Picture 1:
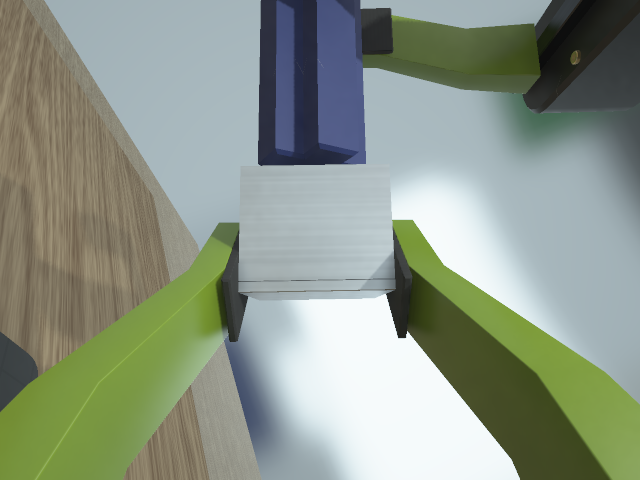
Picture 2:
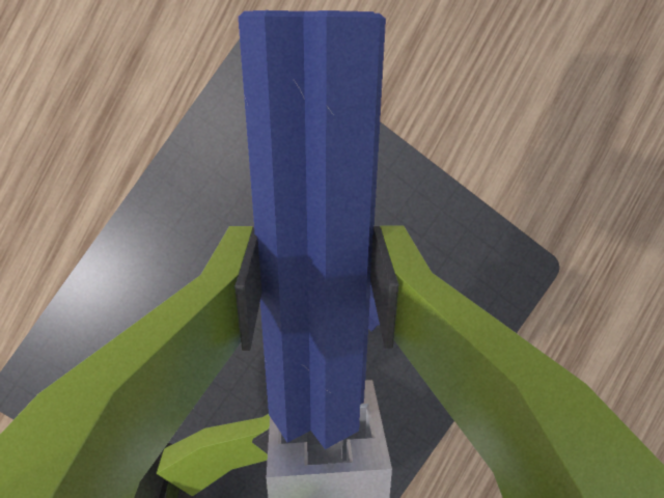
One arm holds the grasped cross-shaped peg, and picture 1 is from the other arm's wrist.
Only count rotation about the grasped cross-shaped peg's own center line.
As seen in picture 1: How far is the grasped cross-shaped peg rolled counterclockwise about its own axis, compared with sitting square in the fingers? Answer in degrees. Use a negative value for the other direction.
-32

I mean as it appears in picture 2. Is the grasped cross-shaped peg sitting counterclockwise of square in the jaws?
yes

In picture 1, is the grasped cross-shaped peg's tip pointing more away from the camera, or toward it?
toward
